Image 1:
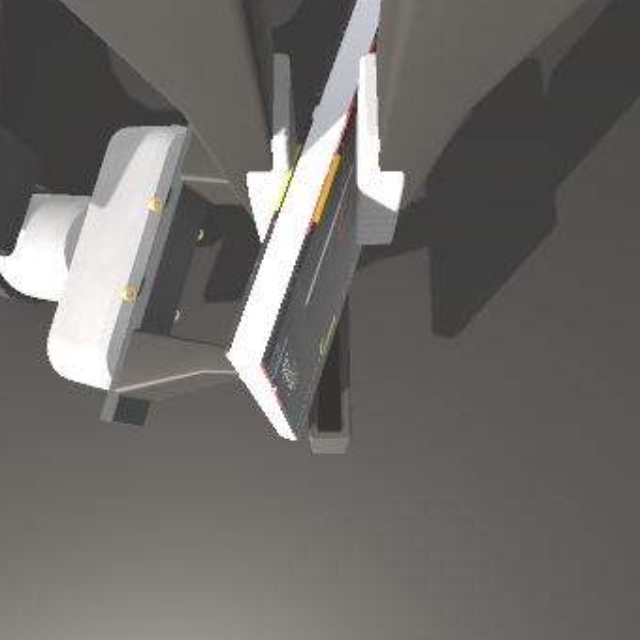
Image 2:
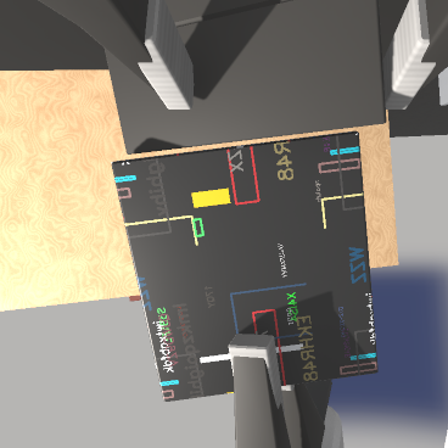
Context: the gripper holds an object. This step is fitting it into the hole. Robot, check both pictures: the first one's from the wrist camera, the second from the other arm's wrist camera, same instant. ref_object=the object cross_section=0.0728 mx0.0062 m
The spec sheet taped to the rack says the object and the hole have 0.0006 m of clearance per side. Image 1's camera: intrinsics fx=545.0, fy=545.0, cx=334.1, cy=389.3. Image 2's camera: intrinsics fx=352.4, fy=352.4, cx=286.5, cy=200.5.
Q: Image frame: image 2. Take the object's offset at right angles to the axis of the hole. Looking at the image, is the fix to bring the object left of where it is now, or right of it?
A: The fix is to bring it right.
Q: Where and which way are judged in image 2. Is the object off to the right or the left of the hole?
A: It's off to the left.
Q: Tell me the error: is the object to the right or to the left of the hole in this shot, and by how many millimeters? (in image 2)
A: To the left, 4.0 millimeters
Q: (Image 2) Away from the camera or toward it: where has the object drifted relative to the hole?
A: Away from it
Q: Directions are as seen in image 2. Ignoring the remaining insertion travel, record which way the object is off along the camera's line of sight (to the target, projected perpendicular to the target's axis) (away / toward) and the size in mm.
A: Away, 1.4 mm
